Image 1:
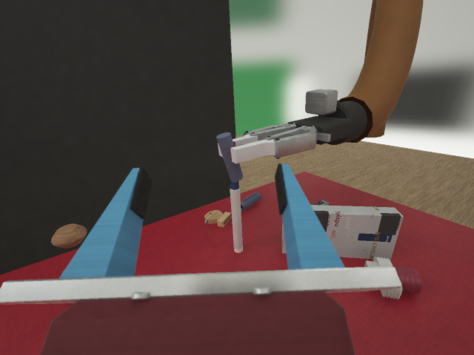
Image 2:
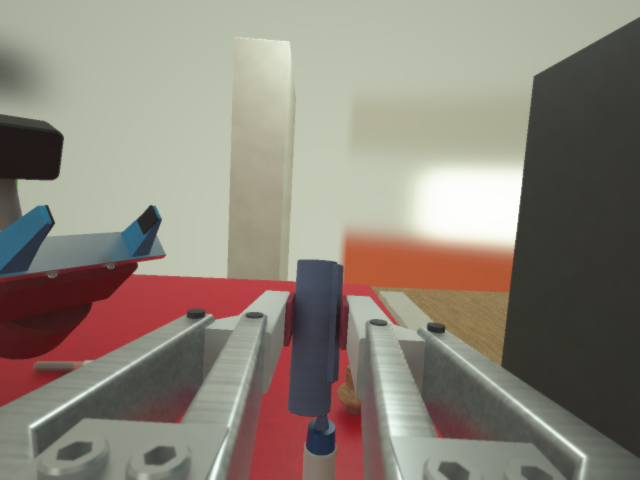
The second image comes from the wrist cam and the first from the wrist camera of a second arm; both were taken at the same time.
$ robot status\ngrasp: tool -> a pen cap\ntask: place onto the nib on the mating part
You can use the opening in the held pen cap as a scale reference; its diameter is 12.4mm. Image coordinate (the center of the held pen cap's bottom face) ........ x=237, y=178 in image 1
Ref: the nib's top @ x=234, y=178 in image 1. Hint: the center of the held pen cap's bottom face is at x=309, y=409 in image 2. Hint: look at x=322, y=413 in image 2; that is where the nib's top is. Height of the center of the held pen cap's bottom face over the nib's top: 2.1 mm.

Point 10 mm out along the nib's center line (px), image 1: x=233, y=171
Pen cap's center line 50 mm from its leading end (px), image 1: x=224, y=140
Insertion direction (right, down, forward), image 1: [0.04, 0.92, 0.39]
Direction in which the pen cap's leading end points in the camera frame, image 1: [0.26, 0.83, 0.49]
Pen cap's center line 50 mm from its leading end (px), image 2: x=316, y=275
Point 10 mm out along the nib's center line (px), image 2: x=323, y=388
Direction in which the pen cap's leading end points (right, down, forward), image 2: [-0.05, 0.99, -0.15]
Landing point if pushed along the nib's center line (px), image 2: x=308, y=414
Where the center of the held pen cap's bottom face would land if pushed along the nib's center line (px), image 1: x=237, y=179
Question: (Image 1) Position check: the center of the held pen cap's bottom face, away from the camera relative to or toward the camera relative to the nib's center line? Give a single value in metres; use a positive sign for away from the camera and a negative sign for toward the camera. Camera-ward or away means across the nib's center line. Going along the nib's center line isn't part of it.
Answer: -0.0040
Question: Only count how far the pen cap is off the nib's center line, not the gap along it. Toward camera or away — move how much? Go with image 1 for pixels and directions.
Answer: 4.0 mm away from the camera.
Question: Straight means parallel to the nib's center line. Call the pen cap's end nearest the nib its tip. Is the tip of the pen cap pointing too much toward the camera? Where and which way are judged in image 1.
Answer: No
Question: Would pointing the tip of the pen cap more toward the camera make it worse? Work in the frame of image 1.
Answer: No
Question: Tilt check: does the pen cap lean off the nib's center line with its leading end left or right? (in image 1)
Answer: Right
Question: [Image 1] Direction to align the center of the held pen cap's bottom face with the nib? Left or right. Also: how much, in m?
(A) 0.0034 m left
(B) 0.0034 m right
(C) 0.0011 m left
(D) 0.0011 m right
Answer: A
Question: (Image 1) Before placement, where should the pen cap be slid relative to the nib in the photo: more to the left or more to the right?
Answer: It should be slid more to the left.
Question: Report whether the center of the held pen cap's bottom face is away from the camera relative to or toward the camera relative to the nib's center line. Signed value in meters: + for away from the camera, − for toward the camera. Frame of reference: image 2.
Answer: -0.0011
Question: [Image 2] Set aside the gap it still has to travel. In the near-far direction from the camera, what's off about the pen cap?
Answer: It's too near the camera.
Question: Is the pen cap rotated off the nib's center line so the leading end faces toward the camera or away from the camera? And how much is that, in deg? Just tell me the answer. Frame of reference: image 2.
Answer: Toward, 14.6 deg
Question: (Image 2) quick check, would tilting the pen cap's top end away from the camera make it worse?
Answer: yes
